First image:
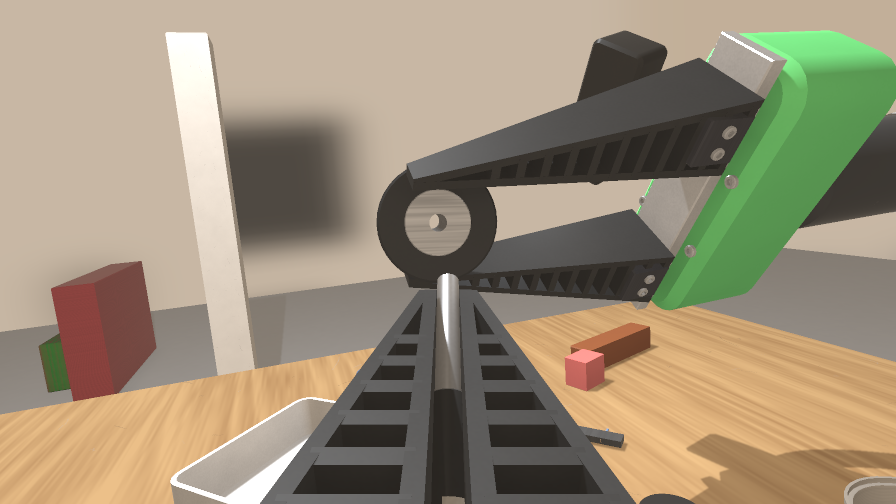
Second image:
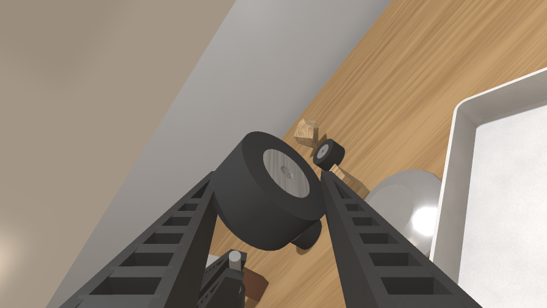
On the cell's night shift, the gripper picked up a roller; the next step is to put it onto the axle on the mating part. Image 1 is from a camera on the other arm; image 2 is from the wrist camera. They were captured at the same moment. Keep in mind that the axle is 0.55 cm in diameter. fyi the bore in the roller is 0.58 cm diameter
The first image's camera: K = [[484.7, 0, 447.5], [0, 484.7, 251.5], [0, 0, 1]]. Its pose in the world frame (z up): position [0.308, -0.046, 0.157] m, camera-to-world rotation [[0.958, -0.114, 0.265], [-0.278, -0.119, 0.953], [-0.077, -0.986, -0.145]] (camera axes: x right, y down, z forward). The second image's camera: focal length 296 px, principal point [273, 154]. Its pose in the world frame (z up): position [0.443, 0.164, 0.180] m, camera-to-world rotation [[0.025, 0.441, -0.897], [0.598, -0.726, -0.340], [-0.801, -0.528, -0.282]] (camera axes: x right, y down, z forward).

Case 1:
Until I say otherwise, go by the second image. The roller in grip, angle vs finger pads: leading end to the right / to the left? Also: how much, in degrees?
38° left

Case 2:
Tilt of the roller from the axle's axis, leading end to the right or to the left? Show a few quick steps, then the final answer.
Leading end at [252, 204]
20 mm back along its center line: [285, 173]
If it were straight, that would be at [253, 168]
The difference has a component of 32.5 px to the right
At about 2.82 px/mm, that's 32.5 / 2.82 = 11.5 mm
Its rear end leans asin(11.5 / 20) = 35° that way, so its leading end points to the left
Final answer: left

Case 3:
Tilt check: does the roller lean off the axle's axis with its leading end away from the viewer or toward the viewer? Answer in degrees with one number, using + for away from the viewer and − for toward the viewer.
-4

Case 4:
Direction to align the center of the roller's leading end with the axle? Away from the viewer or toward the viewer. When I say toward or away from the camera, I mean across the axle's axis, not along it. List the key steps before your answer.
The second image: leading end at [252, 204], axle at [234, 256]
The first image: leading end at [438, 222], axle at [447, 281]
Let g be the gap along the axis, d the offset away from the second image's camera, and s the offset to the right in the second image
s ≈ 7.5 mm
In the second image it looks 18.4 mm out along the axis: 0.48 g + 0.87 d - 0.05 s = 18.4
In the first image it looks 19.0 mm out along the axis: 0.69 g + 0.11 d - 0.72 s = 19.0
Solving: g = 35.0 mm, d = 2.3 mm
Final answer: toward
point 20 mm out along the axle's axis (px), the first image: [447, 233]
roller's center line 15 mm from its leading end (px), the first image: [433, 221]
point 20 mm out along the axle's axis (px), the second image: [233, 231]
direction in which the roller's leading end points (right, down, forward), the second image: [-0.63, 0.64, 0.45]
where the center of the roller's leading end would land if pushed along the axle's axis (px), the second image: [251, 251]
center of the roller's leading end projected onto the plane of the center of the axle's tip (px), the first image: [436, 300]

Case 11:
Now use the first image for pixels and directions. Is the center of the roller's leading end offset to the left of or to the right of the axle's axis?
left

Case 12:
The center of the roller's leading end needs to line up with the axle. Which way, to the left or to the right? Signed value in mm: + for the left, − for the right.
-3.0
